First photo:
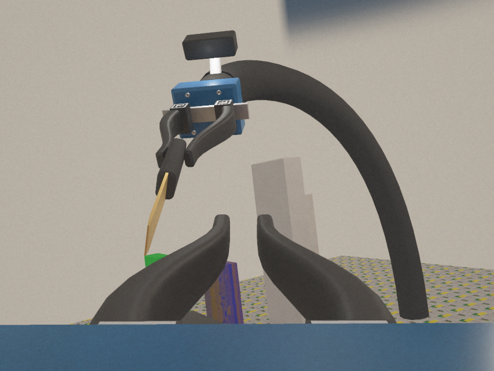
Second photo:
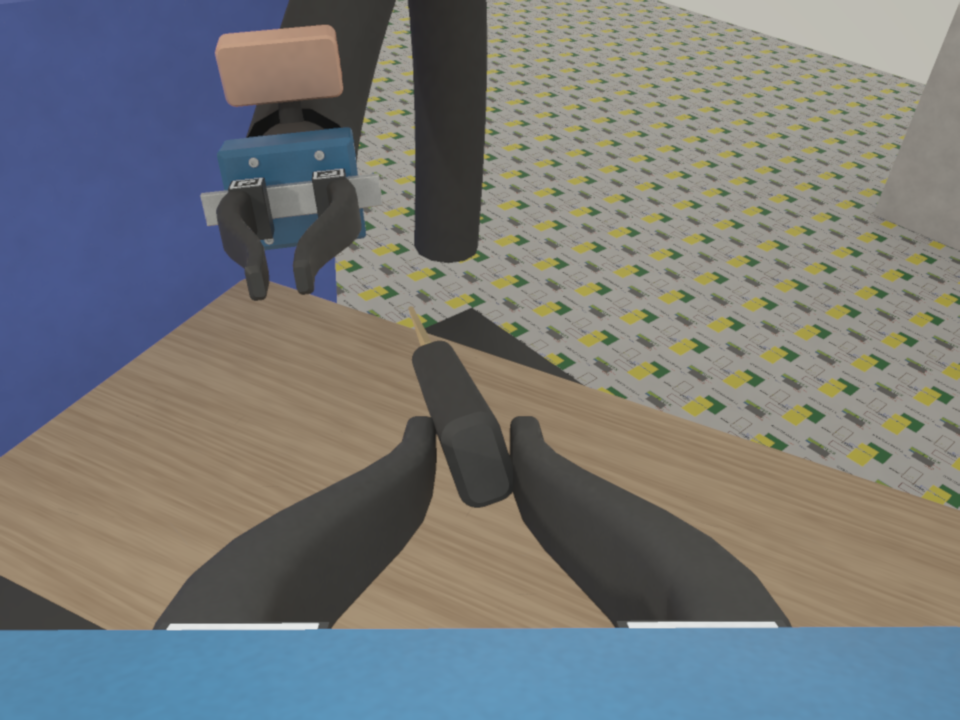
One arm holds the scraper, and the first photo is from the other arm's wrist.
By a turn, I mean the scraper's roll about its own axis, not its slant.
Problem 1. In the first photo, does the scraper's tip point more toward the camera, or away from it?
Toward
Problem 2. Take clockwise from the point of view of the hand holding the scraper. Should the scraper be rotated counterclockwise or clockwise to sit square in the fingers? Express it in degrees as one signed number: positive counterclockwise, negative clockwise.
-17
